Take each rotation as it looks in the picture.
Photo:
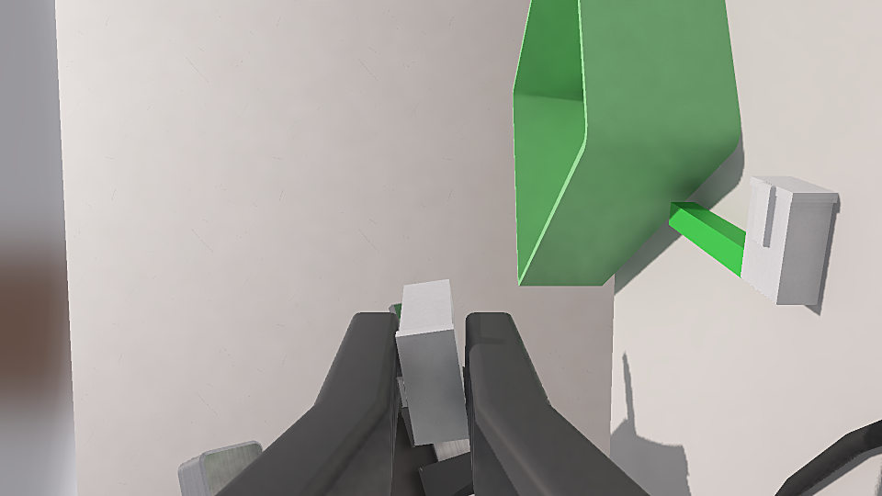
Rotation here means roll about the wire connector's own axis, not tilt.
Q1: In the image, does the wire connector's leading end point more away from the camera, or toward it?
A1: Away

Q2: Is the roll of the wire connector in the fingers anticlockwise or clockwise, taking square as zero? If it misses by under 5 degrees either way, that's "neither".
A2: Anticlockwise

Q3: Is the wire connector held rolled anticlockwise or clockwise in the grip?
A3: Anticlockwise
